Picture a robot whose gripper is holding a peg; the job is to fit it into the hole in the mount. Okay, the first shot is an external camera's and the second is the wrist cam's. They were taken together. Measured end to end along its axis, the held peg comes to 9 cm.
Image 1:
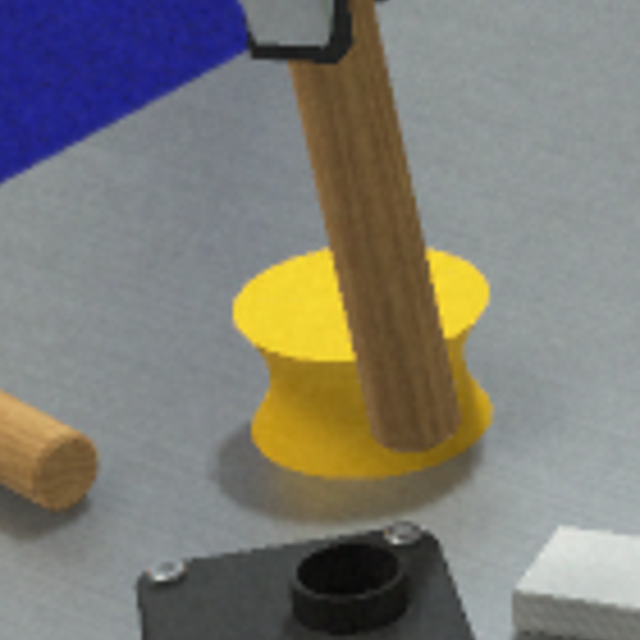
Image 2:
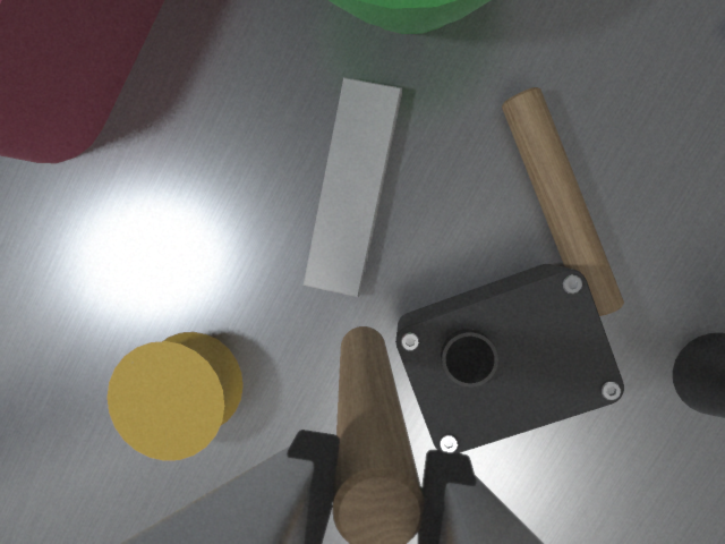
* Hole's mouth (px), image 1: (347, 569)
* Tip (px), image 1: (417, 429)
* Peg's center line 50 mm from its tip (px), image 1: (362, 177)
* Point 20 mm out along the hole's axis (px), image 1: (337, 461)
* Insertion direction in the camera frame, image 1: [0.08, 0.89, 0.46]
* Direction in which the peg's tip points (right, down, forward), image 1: [0.18, 0.82, 0.54]
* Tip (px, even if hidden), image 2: (363, 347)
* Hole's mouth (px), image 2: (469, 359)
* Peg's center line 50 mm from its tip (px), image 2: (369, 410)
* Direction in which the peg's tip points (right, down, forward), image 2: [-0.03, -0.15, 0.99]
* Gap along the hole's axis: 5.8 mm
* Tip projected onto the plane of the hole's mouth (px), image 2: (364, 343)
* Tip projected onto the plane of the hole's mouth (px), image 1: (420, 459)
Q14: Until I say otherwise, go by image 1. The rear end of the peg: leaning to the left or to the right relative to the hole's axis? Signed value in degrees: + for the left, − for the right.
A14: 6
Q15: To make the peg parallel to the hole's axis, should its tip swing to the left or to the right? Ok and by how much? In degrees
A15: Left, 6°
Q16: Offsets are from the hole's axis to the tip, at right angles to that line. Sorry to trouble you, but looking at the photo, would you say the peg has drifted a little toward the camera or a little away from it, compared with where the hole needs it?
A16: away
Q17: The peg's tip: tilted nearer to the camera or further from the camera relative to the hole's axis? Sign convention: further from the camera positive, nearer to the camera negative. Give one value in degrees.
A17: 6
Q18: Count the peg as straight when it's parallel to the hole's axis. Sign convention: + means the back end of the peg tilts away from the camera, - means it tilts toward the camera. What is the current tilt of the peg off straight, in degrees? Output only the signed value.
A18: -6
